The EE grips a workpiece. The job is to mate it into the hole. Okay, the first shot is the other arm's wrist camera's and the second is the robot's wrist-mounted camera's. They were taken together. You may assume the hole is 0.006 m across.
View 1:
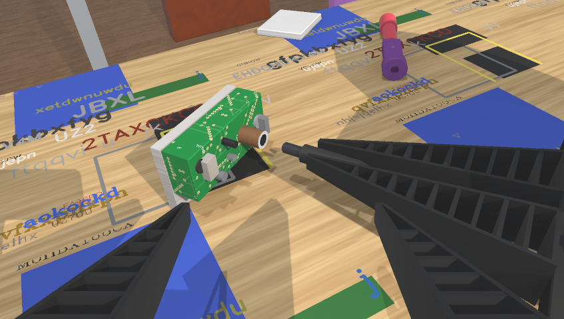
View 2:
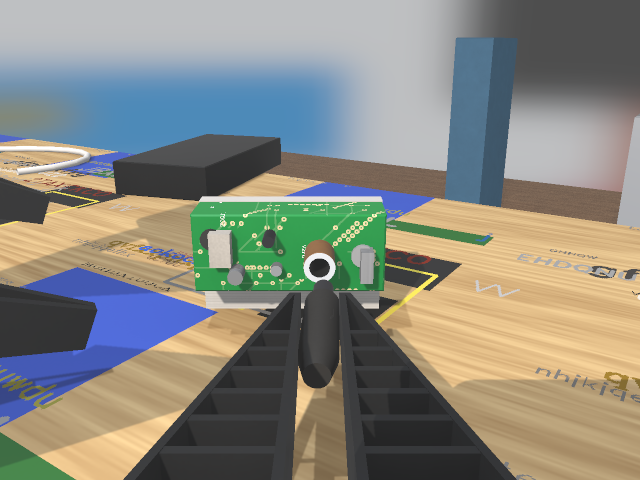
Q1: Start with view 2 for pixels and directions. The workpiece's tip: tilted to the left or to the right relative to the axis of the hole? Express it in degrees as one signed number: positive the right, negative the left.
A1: 2
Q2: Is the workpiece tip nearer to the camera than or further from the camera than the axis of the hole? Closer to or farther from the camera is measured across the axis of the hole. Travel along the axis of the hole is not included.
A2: Further
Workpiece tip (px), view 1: (283, 146)
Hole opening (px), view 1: (263, 140)
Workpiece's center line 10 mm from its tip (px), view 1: (301, 152)
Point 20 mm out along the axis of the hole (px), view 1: (299, 150)
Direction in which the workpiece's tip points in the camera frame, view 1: [-0.85, -0.29, 0.44]
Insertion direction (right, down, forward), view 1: [-0.87, -0.27, 0.41]
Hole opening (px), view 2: (319, 267)
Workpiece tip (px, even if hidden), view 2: (323, 287)
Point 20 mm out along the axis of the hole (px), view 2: (319, 296)
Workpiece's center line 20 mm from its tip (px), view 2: (321, 320)
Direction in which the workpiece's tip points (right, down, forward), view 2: [0.04, -0.31, 0.95]
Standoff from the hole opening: 11 mm
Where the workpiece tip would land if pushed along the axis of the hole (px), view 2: (323, 273)
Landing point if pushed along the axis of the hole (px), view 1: (264, 141)
